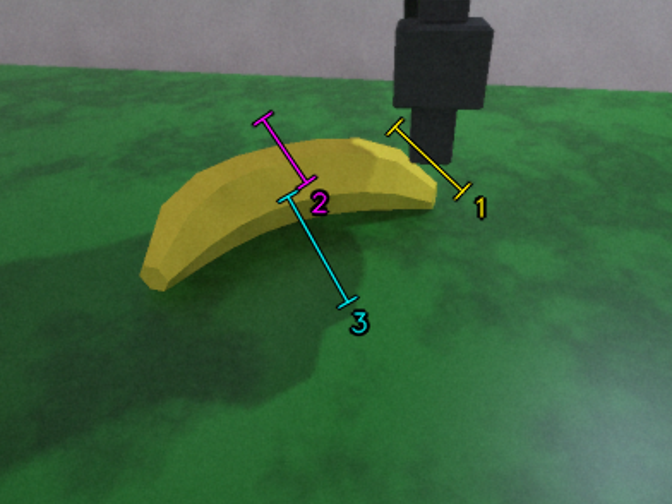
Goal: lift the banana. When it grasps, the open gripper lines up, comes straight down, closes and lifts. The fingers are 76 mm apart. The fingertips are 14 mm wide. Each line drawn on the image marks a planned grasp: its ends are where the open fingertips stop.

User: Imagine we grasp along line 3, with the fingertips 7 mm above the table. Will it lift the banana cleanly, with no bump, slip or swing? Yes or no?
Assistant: No
